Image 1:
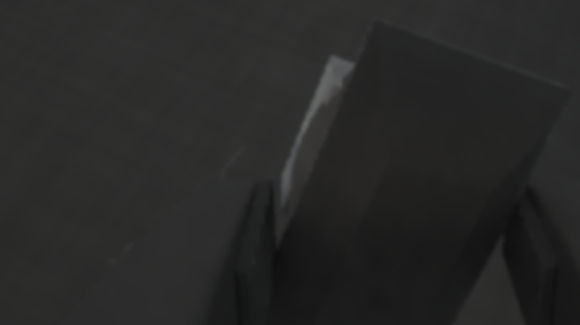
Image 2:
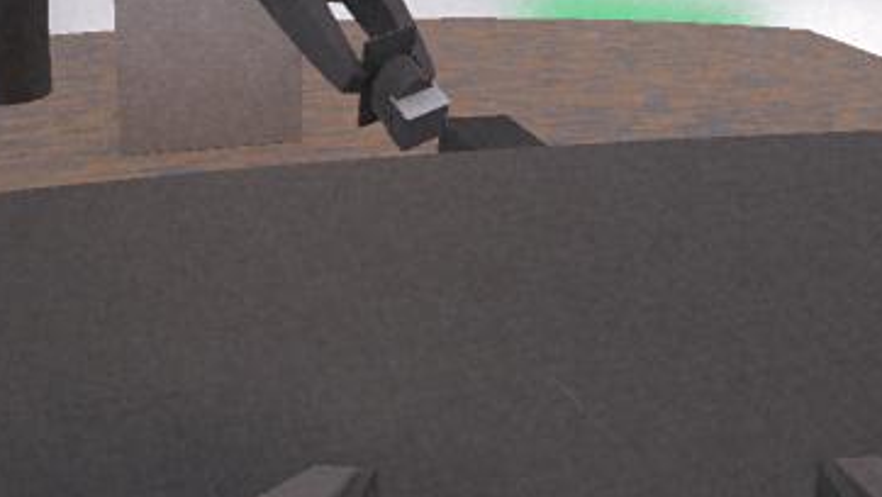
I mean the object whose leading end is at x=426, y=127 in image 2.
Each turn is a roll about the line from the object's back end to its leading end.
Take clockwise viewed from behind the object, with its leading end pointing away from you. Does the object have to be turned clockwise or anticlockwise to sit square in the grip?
Anticlockwise
